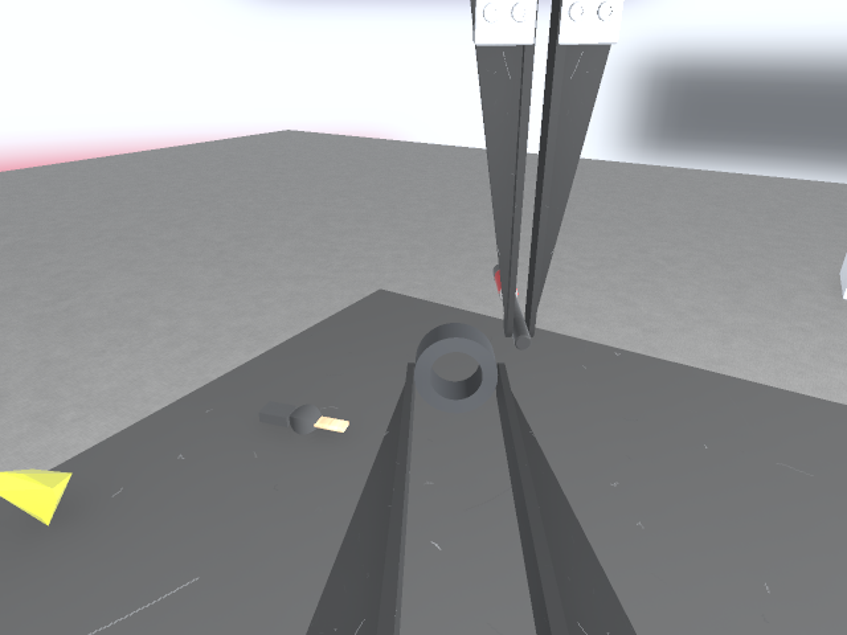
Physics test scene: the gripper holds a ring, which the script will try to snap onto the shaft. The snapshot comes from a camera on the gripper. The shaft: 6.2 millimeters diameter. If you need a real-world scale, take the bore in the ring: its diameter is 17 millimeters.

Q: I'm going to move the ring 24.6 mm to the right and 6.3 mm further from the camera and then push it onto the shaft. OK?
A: Not yet. Tilt the ring's tail end 3.9 deg further from the camera, pivoting on its leading end. Then make that move, and push it straight on.
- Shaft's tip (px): (523, 343)
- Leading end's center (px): (454, 359)
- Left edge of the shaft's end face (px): (516, 344)
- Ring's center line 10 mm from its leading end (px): (455, 371)
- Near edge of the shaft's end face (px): (522, 337)
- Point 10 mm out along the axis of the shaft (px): (527, 356)
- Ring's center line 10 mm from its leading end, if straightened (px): (455, 373)
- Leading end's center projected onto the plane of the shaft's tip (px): (453, 339)
